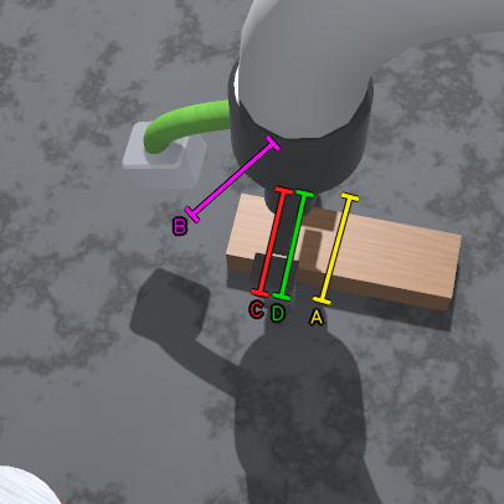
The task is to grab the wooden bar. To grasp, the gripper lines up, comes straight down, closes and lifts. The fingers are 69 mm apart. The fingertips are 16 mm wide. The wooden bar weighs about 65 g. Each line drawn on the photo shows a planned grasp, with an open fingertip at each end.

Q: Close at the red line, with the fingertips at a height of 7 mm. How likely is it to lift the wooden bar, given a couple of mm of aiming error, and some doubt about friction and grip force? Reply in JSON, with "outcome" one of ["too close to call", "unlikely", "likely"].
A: {"outcome": "likely"}
